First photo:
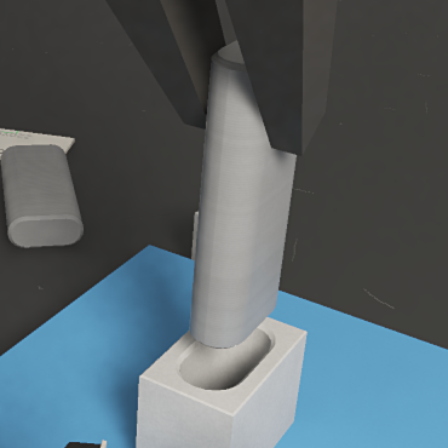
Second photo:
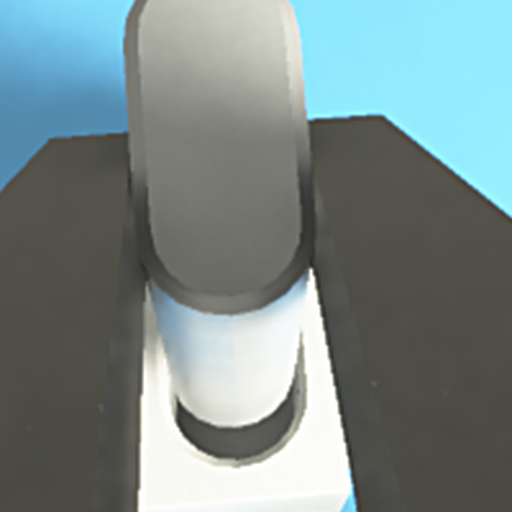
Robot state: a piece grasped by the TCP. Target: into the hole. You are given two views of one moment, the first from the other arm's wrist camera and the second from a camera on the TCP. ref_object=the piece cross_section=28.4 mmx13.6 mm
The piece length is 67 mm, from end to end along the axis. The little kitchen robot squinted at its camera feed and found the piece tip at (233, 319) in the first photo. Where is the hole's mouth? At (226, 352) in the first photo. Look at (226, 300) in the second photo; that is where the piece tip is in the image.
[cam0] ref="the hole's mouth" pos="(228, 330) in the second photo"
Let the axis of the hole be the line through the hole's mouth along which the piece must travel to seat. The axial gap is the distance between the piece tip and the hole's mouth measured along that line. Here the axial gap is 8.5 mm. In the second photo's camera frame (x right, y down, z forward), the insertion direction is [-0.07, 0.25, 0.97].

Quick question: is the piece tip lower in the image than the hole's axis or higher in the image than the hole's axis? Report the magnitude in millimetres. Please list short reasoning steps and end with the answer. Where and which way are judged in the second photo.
Lower end at (226, 300), hole at (228, 330)
Gap along the axis ≈ 8.5 mm
Pushed straight in, it lands at (227, 315)
Its miss has a component of 14.8 px toward the top of the picture
Scale that way ≈ 8.53 px/mm
Offset = 14.8 / 8.53 = 1.7 mm
Final answer: higher, 1.7 mm
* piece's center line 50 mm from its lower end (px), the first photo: (254, 123)
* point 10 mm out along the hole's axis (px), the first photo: (230, 317)
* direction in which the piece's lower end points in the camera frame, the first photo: [-0.05, 0.87, 0.49]
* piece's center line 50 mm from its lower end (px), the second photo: (221, 185)
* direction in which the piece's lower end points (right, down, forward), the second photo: [-0.08, 0.25, 0.97]
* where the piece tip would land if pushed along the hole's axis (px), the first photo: (230, 348)
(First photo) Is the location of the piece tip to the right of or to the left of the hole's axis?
right
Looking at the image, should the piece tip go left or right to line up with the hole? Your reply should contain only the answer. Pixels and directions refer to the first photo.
left
